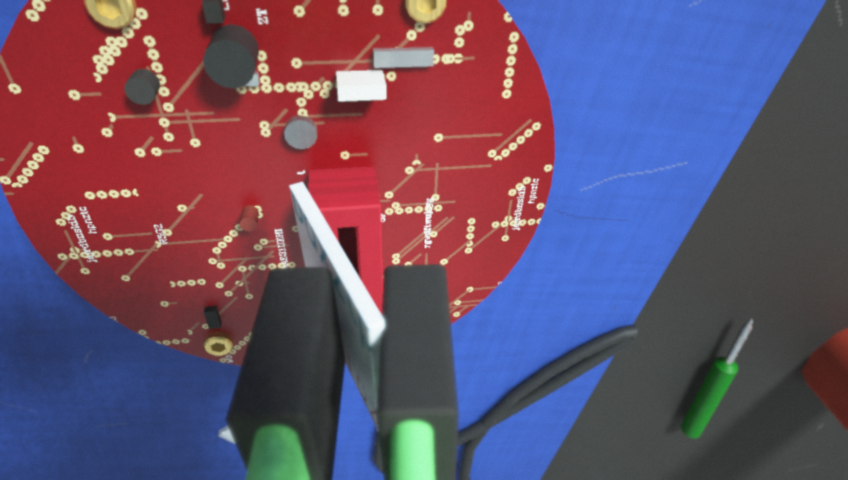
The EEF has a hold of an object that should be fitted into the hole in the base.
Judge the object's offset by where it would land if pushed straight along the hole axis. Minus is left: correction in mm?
7.8 mm

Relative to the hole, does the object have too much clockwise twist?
No.

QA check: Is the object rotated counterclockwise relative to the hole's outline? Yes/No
Yes

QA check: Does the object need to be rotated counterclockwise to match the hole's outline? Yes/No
No

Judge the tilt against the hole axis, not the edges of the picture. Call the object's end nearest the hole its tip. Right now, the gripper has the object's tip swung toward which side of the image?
Left

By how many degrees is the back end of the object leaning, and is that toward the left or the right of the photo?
18°, toward the right.

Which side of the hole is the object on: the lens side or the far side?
the lens side

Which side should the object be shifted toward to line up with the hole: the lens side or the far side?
the far side

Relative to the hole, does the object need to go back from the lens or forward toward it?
Back from the lens, 15.0 mm.
